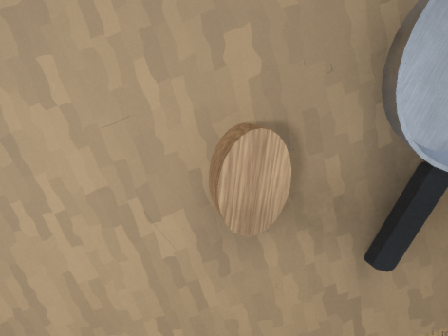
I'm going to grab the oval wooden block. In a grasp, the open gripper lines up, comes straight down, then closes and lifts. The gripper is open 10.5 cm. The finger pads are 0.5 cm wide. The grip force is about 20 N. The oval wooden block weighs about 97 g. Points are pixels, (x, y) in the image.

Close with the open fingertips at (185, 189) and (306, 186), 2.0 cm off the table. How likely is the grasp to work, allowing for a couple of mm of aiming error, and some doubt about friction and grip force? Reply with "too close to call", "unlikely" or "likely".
likely
